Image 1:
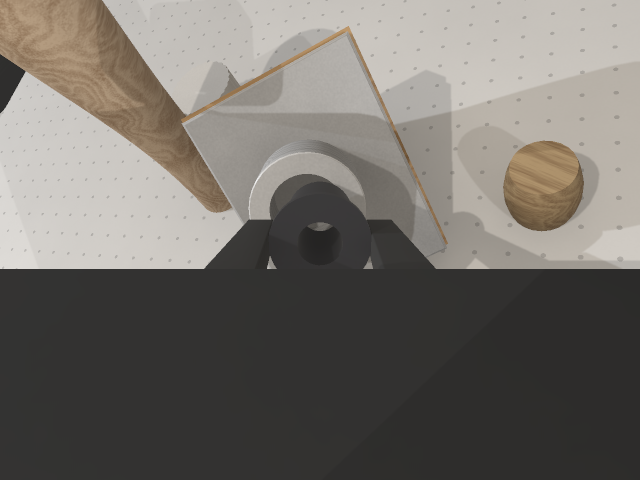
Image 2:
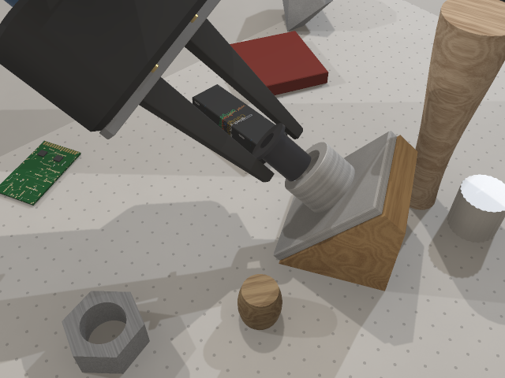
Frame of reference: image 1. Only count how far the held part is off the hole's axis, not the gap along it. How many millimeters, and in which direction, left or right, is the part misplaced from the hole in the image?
4 mm, right
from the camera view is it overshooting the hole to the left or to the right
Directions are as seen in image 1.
to the right
